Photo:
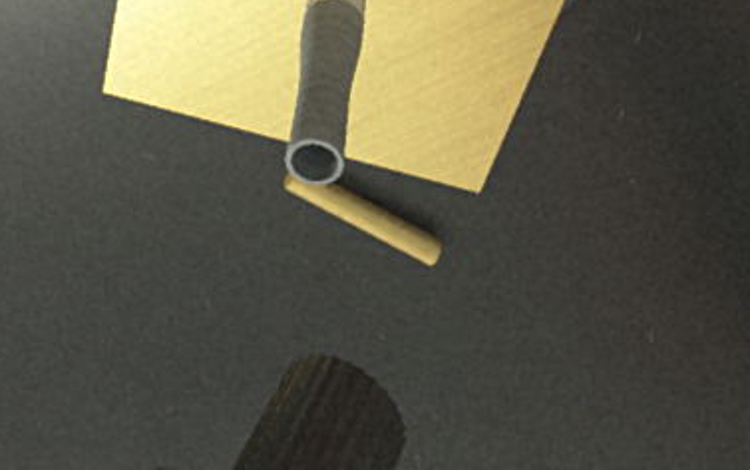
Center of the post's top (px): (314, 162)
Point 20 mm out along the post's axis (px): (303, 245)
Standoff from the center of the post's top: 52.0 mm
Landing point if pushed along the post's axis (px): (360, 141)
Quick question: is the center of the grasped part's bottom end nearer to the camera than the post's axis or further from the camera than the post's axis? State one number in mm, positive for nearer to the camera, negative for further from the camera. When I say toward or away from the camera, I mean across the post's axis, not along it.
6.8
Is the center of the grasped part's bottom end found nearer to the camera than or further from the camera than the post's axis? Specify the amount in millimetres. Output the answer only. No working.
Nearer, 6.8 mm
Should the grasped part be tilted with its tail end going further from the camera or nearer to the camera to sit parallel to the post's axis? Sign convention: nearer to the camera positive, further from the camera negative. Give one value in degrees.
-3
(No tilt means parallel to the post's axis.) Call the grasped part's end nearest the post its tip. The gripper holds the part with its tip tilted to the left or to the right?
The tip is tilted to the right.
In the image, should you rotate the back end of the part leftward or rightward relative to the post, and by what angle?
Rightward, 19°
